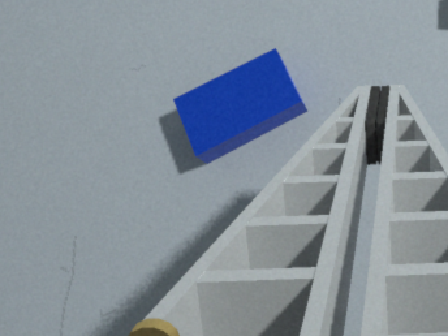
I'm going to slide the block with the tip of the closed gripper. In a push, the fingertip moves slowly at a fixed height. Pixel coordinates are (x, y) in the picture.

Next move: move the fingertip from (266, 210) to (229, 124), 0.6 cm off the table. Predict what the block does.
It slides, and turns clockwise by about 25° (seen from above).
